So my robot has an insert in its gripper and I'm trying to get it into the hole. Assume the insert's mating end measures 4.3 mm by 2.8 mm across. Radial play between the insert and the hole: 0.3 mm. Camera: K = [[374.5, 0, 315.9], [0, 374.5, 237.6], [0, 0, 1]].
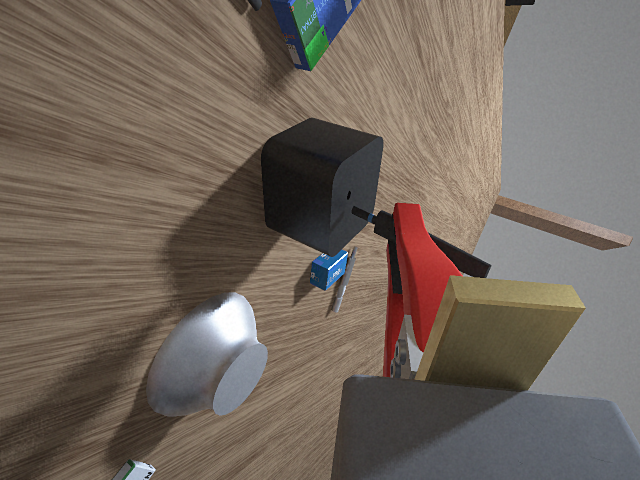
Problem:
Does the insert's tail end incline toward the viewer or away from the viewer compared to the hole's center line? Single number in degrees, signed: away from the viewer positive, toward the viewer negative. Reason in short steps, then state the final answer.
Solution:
If it were straight, the insert would be seen about 68° from end-on
It's seen about 60° from end-on
Its tail end leans 68 - 60 = 8° toward the viewer, so its tip points away from the viewer
Answer: -8
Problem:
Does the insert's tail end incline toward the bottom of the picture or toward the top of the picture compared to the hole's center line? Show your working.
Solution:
Tip at (353, 209)
50 mm back along its center line: (447, 254)
If it were straight, that would be at (453, 248)
The difference has a component of 7.0 px toward the bottom of the picture
At about 2.37 px/mm, that's 7.0 / 2.37 = 3.0 mm
Its tail end leans asin(3.0 / 50) = 3° that way, so its tip points toward the top of the picture
Answer: down
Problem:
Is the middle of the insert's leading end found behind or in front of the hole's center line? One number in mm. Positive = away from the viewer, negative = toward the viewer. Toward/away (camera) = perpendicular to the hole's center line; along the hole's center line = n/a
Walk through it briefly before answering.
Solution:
Tip at (353, 209), hole at (348, 195)
Gap along the axis ≈ 2.9 mm
Pushed straight in, it lands at (348, 207)
Its miss has a component of 3.8 px away from the viewer
Scale that way ≈ 0.81 px/mm
Offset = 3.8 / 0.81 = 4.7 mm
Answer: 4.7
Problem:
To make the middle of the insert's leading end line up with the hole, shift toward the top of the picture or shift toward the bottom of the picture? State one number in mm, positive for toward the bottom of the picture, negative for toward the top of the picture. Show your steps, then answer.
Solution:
Tip at (353, 209), hole at (348, 195)
Gap along the axis ≈ 2.9 mm
Pushed straight in, it lands at (348, 207)
Its miss has a component of 11.8 px toward the bottom of the picture
Scale that way ≈ 2.07 px/mm
Offset = 11.8 / 2.07 = 5.7 mm
Answer: -5.7
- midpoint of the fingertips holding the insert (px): (401, 226)
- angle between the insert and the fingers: 52°
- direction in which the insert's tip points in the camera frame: [-0.73, -0.41, 0.55]
